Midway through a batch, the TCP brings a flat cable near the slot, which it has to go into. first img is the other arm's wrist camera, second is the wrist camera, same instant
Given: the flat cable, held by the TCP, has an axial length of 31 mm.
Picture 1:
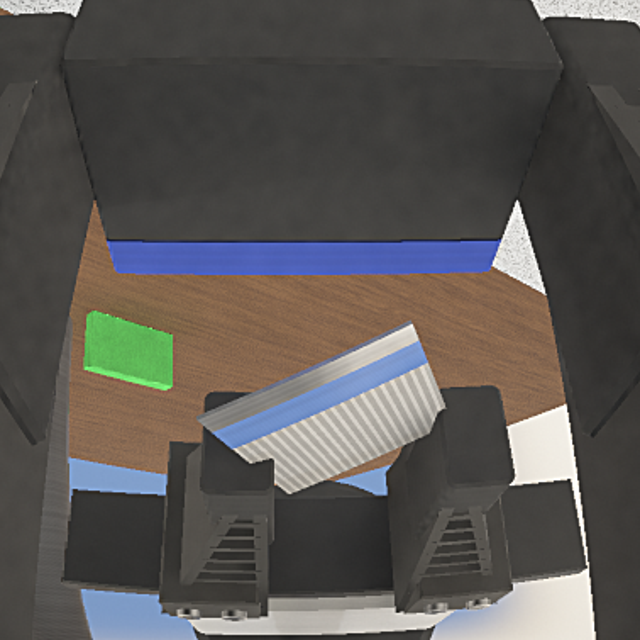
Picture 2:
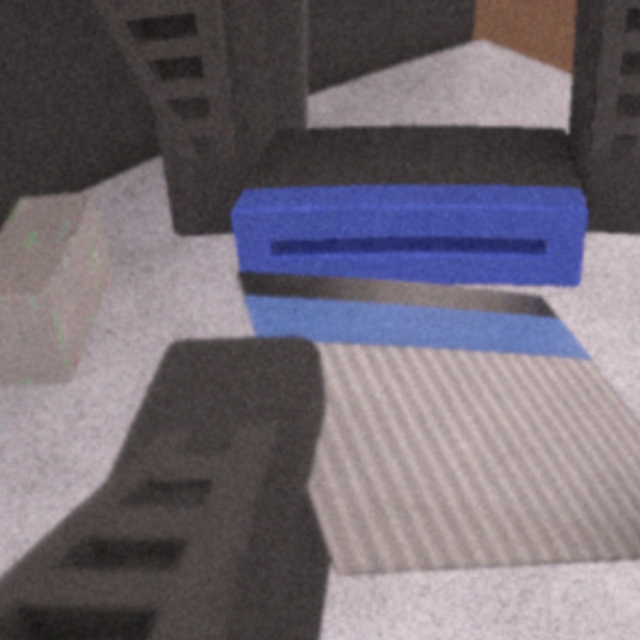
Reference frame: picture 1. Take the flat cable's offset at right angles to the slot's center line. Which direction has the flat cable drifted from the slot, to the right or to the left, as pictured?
It has drifted to the right.
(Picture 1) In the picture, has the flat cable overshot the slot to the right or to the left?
It has overshot to the right.
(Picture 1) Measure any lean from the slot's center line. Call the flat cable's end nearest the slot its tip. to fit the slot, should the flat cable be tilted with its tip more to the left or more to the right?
right
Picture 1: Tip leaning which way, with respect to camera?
Toward the camera.
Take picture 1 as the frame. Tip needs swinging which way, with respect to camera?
Away from the camera.
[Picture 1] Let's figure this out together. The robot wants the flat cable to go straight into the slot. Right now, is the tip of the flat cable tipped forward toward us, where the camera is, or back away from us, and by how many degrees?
Forward toward us, 3 degrees.
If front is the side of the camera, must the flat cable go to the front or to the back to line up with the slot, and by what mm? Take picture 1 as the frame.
To the back, 5.2 mm.
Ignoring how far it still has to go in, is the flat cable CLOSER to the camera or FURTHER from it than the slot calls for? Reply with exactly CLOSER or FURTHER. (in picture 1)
CLOSER
